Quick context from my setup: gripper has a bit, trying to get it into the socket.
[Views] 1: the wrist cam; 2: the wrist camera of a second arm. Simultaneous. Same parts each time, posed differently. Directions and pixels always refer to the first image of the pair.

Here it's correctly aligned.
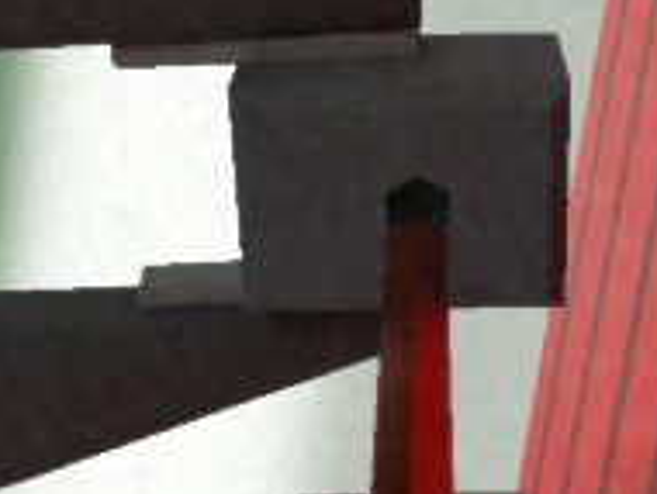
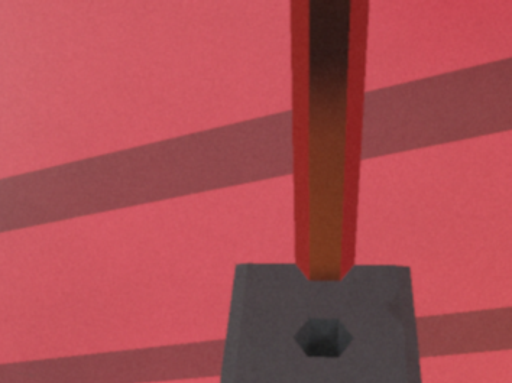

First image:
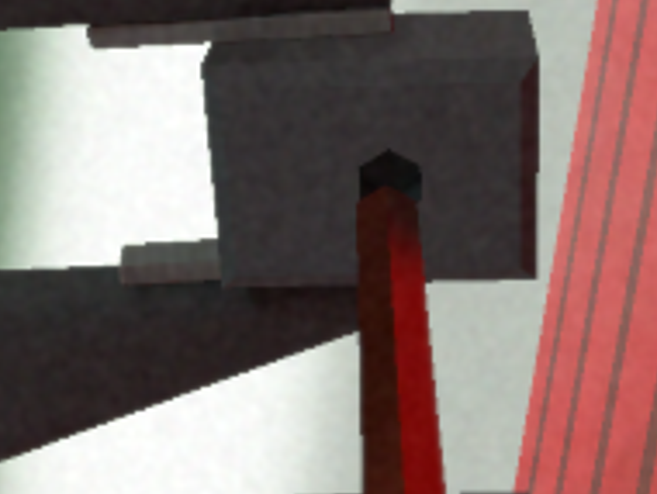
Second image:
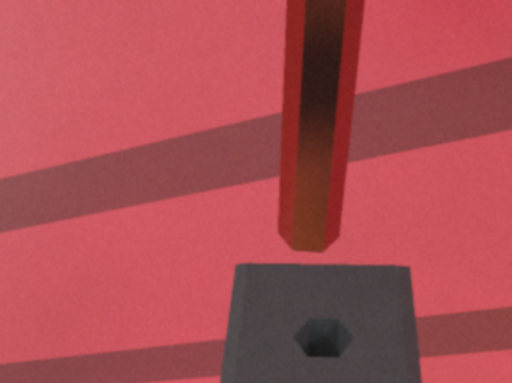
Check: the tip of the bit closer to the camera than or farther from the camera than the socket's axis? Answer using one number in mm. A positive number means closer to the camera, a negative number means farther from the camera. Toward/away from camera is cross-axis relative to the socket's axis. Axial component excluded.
1.6

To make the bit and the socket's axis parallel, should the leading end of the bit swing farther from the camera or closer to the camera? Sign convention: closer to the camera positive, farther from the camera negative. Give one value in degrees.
-3

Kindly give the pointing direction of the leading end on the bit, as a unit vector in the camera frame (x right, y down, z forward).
[-0.05, -0.56, 0.83]

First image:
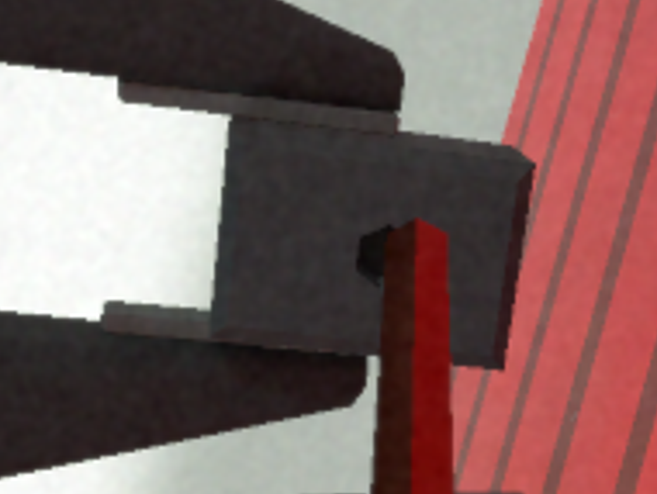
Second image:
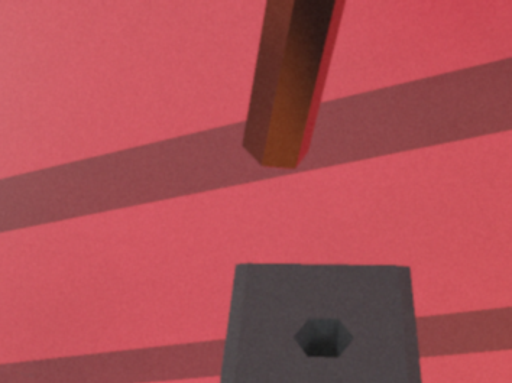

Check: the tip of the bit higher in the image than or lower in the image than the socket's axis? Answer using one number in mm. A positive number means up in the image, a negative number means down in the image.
4.4

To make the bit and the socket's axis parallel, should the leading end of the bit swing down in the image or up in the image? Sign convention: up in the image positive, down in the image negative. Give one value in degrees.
-11

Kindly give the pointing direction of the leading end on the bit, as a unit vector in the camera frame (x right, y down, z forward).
[-0.01, -0.51, 0.86]

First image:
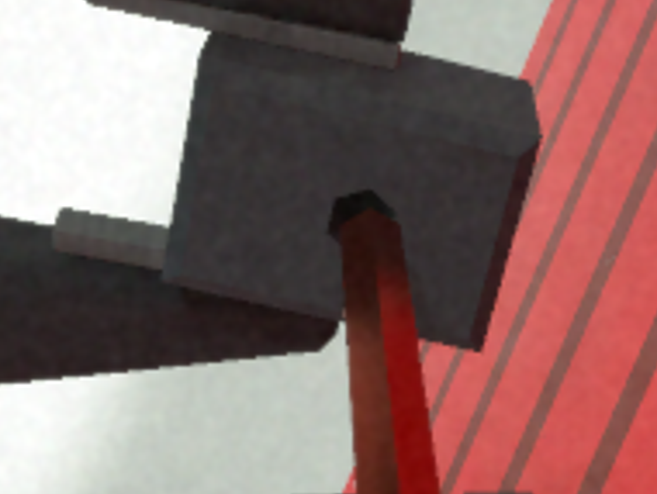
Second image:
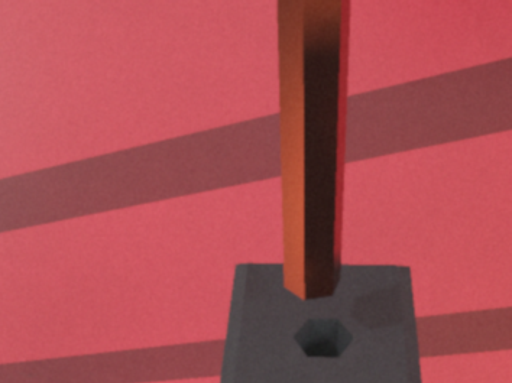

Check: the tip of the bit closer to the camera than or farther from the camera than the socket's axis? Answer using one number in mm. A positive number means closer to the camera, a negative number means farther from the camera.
1.1

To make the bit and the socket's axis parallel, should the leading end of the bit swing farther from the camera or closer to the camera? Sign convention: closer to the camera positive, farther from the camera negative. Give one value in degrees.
-1

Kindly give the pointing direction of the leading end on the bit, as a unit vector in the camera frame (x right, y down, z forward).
[-0.07, -0.52, 0.85]

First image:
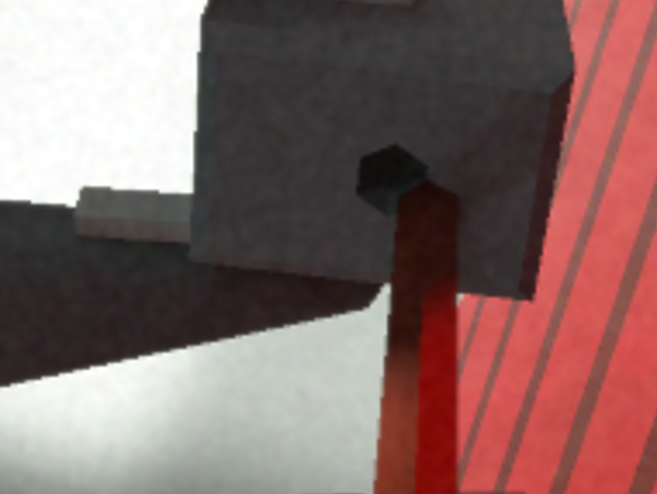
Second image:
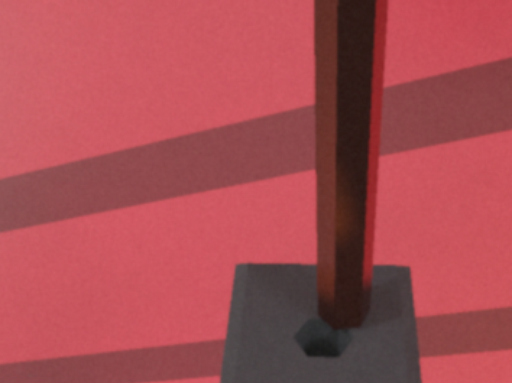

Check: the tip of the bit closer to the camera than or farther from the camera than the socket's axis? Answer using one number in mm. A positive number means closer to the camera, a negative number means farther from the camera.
-2.4

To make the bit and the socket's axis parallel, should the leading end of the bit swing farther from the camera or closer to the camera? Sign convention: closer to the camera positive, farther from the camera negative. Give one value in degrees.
1

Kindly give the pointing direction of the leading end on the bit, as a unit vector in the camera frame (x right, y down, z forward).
[0.01, -0.57, 0.82]
